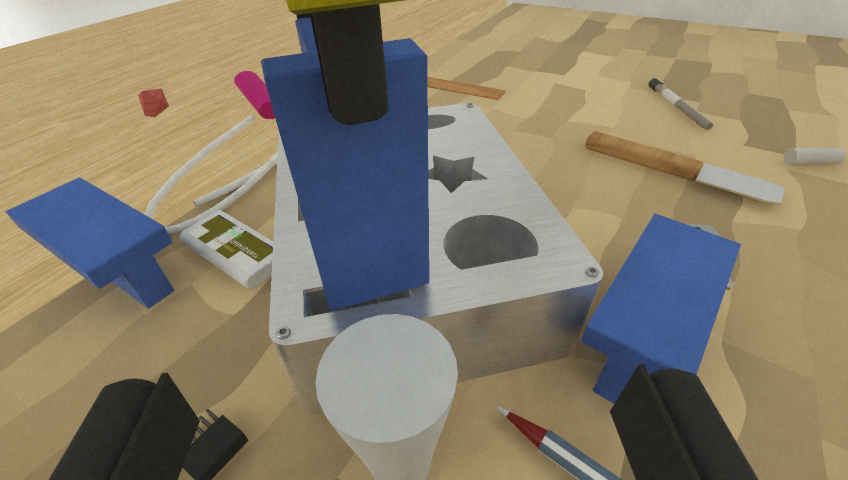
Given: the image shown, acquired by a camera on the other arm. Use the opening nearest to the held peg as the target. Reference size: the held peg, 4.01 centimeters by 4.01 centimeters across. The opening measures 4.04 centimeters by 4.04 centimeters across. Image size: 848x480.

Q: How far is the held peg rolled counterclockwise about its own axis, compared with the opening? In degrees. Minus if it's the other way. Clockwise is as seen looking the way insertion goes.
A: 6.4
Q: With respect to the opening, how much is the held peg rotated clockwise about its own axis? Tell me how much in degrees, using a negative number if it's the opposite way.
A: -6.4
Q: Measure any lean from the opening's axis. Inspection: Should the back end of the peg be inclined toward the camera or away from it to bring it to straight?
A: The back end should be inclined 2.2° away from the camera.
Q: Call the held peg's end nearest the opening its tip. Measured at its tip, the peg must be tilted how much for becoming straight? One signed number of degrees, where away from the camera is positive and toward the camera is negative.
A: -2.2°
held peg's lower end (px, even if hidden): (368, 262)
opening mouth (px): (353, 268)
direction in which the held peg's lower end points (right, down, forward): [0.02, 0.72, 0.70]
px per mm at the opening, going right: 2.4
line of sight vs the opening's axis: 45.2 degrees
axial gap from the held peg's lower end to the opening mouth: 1.6 mm
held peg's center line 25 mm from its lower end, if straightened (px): (361, 216)
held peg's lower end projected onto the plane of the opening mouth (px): (369, 265)
